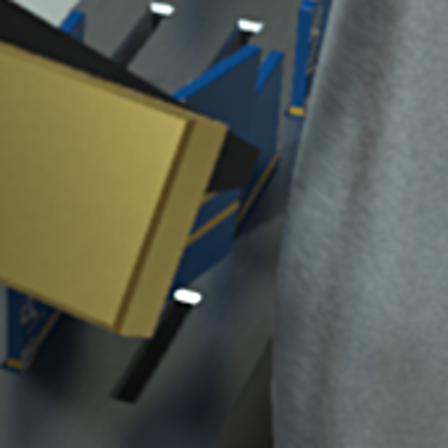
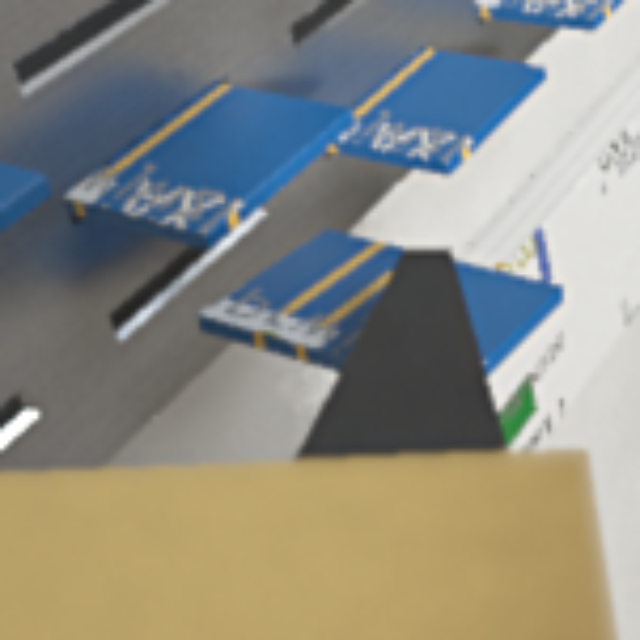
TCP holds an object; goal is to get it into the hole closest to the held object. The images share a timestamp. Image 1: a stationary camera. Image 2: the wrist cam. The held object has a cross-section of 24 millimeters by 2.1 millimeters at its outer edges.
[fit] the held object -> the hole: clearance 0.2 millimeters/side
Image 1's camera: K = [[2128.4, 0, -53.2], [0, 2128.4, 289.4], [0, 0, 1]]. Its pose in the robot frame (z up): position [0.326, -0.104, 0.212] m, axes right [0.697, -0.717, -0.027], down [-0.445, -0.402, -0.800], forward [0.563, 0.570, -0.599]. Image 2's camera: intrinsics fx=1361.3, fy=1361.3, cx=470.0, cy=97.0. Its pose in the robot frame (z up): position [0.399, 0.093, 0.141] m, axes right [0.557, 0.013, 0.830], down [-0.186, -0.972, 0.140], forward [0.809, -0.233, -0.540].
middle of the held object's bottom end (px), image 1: [176, 287]
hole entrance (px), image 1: [155, 345]
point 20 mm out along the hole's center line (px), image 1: [160, 225]
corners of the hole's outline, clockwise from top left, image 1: [177, 293], [195, 297], [132, 400], [114, 396]
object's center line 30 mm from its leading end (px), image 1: [204, 91]
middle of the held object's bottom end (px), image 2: [265, 276]
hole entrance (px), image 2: [192, 260]
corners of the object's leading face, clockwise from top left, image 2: [196, 313], [325, 228], [326, 244], [198, 330]
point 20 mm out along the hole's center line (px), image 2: [326, 298]
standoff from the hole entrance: 9 mm
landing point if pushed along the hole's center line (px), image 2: [210, 260]
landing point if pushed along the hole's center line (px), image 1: [174, 338]
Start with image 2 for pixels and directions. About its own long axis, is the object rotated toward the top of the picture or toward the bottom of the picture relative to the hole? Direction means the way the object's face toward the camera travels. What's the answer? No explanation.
up
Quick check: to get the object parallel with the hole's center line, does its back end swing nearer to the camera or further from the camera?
nearer
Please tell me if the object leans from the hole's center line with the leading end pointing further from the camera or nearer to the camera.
nearer
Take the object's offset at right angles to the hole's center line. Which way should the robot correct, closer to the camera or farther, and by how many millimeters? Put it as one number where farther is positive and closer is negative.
-3 mm
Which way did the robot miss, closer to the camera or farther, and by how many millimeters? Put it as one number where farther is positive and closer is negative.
+3 mm
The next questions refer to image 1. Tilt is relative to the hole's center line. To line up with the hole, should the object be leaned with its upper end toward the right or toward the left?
Its upper end should be leaned toward the left.
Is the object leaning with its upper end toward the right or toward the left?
Its upper end is leaning toward the right.
